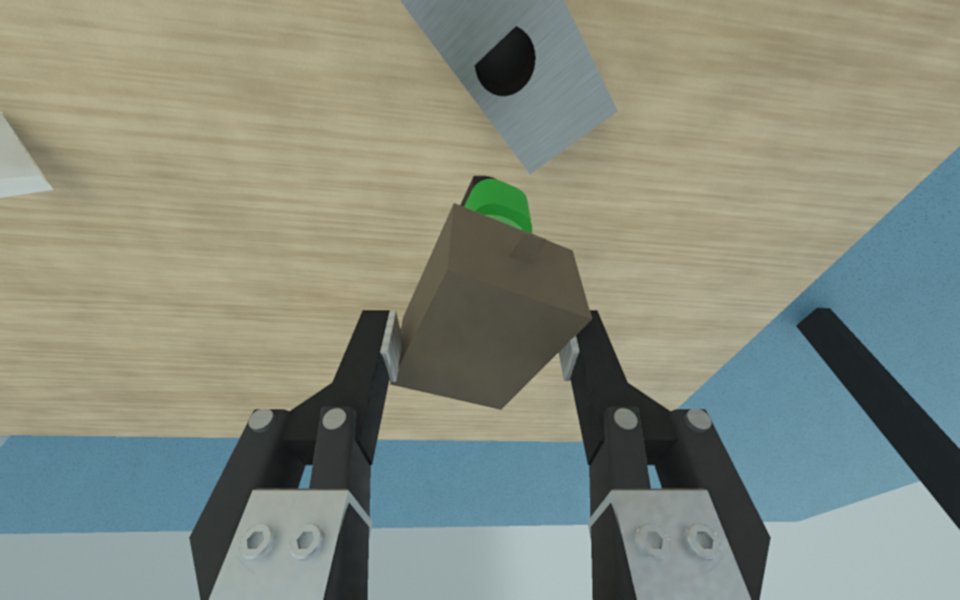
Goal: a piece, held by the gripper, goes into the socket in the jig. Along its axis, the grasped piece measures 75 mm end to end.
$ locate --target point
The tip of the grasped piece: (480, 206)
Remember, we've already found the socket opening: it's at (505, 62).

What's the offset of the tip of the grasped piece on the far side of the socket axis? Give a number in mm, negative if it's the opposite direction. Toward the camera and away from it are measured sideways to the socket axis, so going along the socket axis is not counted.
30
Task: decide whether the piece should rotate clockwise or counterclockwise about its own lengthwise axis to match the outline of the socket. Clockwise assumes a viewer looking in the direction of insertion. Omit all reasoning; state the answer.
clockwise
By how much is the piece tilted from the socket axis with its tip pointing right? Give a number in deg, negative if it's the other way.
2.0
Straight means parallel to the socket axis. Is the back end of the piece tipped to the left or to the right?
left
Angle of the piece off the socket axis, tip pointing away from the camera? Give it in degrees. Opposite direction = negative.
1.8
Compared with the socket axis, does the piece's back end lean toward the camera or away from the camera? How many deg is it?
toward, 1.8 degrees
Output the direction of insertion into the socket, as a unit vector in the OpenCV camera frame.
[-0.04, -0.74, 0.67]
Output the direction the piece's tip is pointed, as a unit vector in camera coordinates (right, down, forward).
[0.00, -0.73, 0.69]
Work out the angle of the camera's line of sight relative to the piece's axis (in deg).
30.5 degrees
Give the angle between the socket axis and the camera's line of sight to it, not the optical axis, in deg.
14.8 degrees
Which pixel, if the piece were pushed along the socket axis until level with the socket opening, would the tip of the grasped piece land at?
(475, 137)
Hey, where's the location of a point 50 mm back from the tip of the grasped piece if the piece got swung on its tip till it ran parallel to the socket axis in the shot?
(486, 293)
